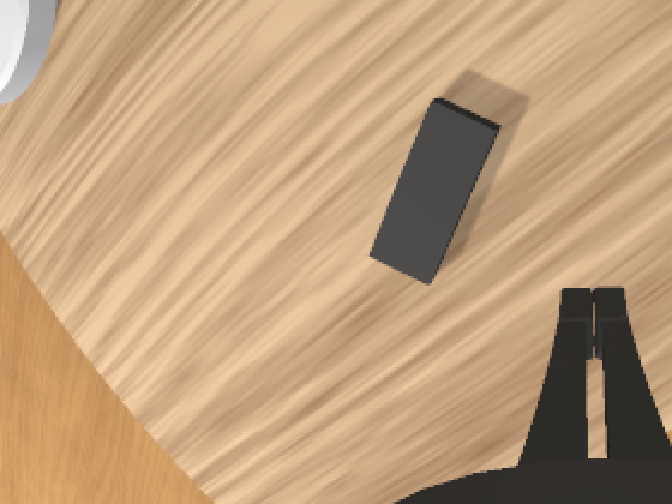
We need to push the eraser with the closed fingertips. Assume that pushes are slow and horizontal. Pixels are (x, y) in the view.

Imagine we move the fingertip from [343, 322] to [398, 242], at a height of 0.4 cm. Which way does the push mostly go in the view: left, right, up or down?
up

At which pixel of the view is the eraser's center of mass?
[433, 191]

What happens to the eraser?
It slides along with almost no turn.
